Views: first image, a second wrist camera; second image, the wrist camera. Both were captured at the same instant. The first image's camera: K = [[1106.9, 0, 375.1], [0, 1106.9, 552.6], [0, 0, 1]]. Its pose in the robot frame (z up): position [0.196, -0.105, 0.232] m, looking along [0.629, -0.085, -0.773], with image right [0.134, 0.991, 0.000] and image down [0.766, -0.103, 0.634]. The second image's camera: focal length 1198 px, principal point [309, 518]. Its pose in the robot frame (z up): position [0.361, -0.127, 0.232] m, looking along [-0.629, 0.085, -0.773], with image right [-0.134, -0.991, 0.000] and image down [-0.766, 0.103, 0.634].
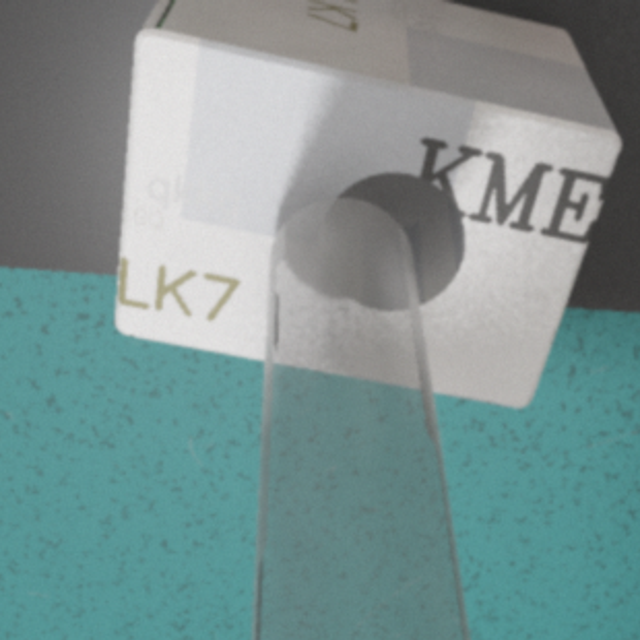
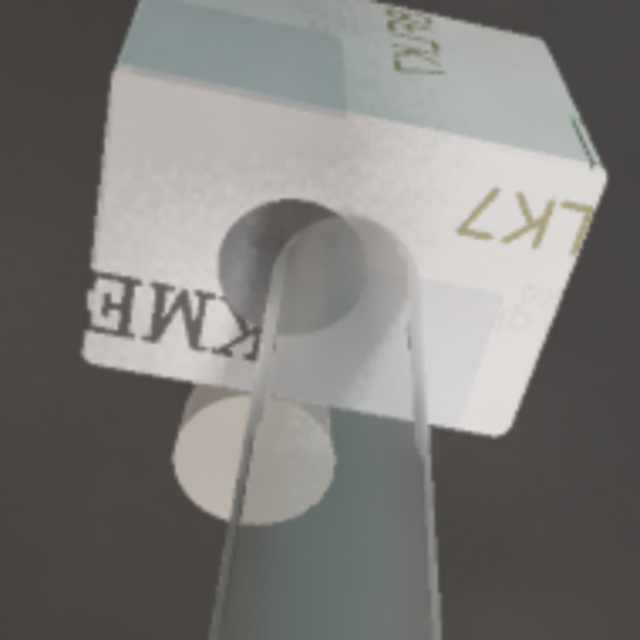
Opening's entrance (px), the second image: [292, 269]
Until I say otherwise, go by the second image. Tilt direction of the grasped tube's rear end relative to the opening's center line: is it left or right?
Left
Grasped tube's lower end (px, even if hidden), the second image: [345, 284]
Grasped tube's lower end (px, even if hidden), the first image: [341, 263]
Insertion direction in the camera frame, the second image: [0.00, -0.63, 0.77]
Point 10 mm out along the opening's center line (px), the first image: [393, 271]
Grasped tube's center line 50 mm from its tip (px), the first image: [350, 453]
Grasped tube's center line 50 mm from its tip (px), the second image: [335, 462]
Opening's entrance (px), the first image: [392, 244]
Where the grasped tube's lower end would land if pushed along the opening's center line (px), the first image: [342, 247]
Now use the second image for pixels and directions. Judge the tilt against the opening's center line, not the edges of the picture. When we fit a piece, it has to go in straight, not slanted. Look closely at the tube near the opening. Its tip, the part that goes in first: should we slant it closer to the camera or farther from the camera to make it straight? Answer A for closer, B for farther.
A
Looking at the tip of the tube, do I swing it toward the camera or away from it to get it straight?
Toward
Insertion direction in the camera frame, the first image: [0.00, -0.63, 0.77]
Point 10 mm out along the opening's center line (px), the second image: [291, 300]
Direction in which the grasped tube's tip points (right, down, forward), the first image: [-0.05, -0.68, 0.73]
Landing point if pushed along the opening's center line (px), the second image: [344, 266]
